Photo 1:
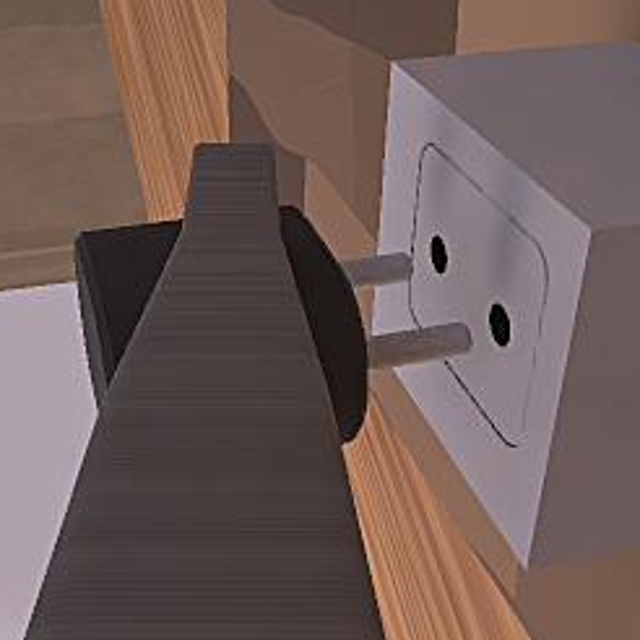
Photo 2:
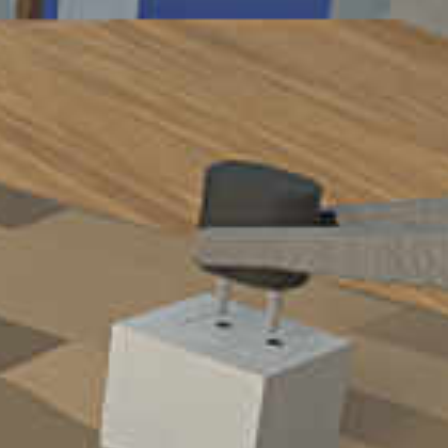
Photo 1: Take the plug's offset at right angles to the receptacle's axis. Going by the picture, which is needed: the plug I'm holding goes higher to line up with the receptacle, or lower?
higher
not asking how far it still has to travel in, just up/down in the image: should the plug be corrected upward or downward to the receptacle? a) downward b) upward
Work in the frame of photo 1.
b
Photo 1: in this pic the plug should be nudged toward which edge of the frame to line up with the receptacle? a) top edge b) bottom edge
a
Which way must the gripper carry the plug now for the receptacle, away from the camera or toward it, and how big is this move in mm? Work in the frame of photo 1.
Toward the camera, 1.9 mm.
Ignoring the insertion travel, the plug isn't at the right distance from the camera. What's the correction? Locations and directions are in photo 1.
Bring it closer to the camera.
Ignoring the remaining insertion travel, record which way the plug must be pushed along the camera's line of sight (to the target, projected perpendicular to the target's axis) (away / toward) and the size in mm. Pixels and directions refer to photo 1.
Toward, 1.9 mm
